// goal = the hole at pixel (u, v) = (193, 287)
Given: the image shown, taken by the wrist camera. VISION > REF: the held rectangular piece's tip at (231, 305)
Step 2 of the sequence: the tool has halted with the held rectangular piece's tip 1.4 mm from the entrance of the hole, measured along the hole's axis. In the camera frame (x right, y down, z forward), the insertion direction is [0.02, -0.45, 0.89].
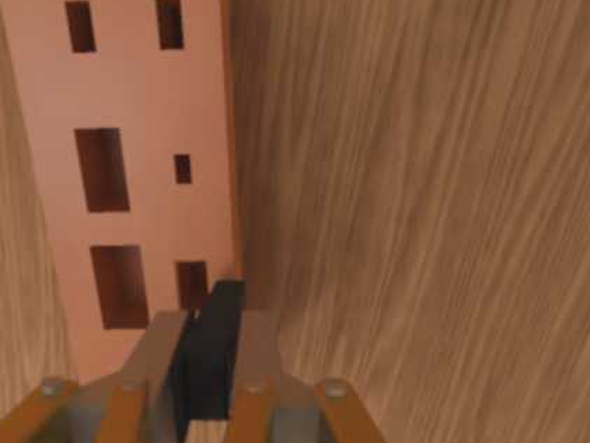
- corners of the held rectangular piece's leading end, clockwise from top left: (220, 282), (242, 282), (243, 327), (221, 327)
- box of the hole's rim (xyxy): [176, 261, 210, 312]
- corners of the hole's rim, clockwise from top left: (176, 262), (206, 261), (210, 311), (181, 312)
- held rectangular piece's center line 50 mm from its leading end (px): (217, 348)
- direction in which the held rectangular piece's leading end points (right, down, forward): [0.03, -0.30, 0.95]
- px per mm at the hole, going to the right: 2.8
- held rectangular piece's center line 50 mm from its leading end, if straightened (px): (219, 373)
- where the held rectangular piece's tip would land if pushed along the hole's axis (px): (231, 303)

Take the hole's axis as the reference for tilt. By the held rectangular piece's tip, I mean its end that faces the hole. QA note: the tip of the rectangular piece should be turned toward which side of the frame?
Left

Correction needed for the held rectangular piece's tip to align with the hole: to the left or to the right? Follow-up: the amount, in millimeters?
left, 15.1 mm

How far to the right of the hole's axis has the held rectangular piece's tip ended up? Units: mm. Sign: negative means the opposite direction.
15.1

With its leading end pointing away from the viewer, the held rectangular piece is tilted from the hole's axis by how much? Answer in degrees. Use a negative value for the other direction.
8

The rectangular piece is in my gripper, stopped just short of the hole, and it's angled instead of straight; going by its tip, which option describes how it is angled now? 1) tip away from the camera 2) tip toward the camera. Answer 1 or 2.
1

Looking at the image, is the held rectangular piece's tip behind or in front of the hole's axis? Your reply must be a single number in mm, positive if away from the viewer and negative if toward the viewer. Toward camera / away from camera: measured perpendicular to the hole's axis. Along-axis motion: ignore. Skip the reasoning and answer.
2.2

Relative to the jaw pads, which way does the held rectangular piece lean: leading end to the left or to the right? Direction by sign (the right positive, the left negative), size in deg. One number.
0
